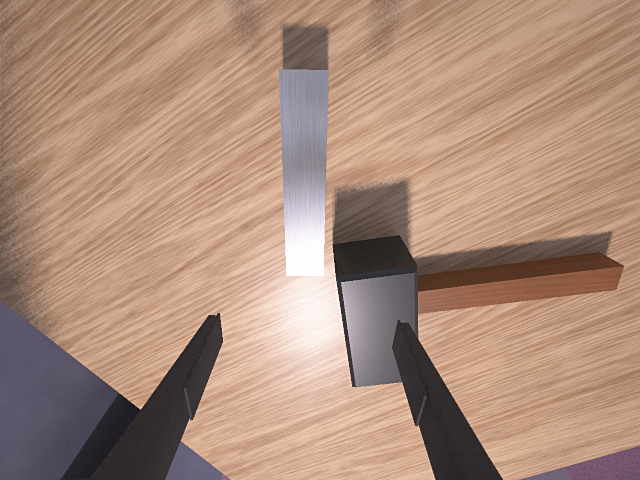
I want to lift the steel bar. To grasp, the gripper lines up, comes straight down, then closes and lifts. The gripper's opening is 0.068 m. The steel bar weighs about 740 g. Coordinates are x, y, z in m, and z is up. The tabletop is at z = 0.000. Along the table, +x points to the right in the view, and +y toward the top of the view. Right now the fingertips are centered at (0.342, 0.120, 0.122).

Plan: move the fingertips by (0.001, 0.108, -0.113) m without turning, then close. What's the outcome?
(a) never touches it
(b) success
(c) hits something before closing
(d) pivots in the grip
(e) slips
a

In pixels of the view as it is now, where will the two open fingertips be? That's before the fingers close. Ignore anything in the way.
(253, 44) and (371, 52)

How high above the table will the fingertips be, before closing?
0.010 m
